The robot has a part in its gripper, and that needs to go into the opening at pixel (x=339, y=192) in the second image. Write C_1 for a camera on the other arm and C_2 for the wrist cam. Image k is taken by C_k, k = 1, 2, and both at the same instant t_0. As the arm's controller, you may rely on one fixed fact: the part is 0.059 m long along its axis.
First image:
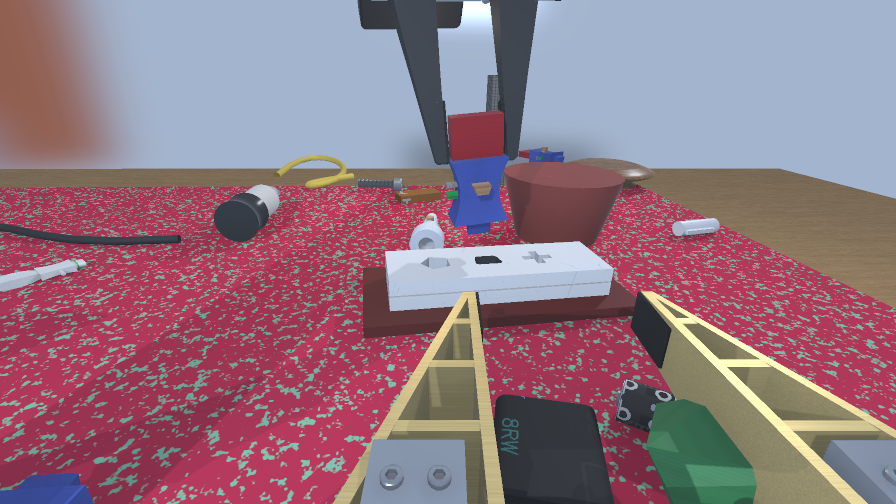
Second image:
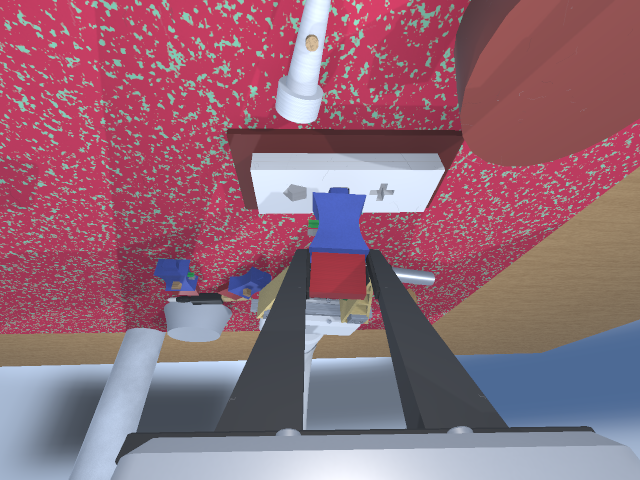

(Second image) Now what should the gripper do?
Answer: Swing the part's rear end 6° to the right and 5° toward the viewer, pivoting on its tip. Shift the part 12.4 mm away from the viewer. Then slide it straight in.
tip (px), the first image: (477, 230)
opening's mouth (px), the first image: (487, 259)
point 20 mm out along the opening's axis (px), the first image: (489, 222)
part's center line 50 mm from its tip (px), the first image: (475, 134)
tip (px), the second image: (338, 192)
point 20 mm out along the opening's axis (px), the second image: (342, 218)
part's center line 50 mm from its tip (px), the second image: (337, 276)
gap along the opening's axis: 11.6 mm
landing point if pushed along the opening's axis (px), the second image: (336, 177)
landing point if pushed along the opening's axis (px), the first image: (476, 250)
